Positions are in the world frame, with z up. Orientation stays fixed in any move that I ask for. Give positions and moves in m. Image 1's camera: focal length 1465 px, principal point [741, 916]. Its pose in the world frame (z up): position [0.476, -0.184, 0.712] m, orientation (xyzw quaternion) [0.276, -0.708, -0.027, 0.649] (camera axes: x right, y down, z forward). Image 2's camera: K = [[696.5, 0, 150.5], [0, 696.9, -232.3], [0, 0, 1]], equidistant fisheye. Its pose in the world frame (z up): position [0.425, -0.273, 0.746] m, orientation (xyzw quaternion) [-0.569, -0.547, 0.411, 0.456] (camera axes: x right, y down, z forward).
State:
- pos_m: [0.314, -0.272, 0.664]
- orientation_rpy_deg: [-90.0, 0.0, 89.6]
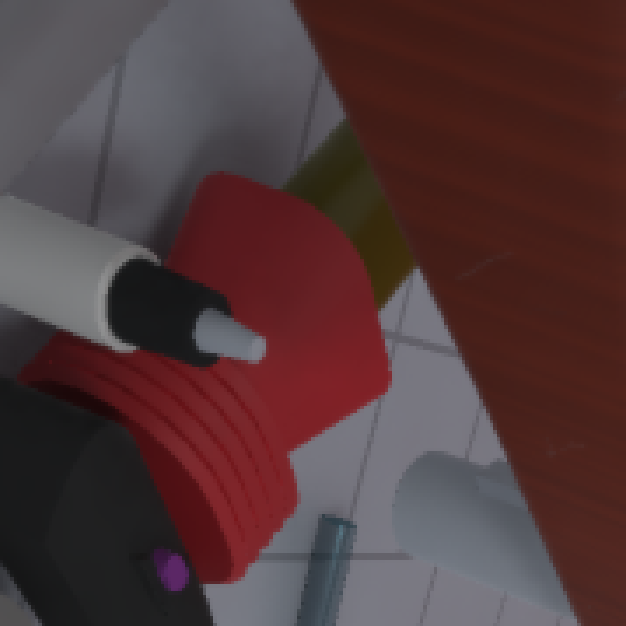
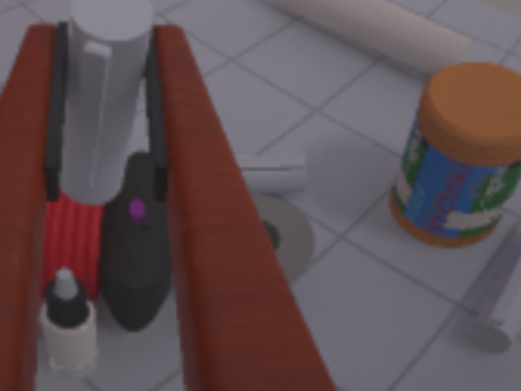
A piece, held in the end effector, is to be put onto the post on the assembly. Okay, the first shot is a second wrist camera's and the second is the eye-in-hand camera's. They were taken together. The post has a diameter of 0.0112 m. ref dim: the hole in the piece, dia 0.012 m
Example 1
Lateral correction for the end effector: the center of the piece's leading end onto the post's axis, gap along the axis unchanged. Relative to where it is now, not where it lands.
[0.009, -0.007, 0.000]
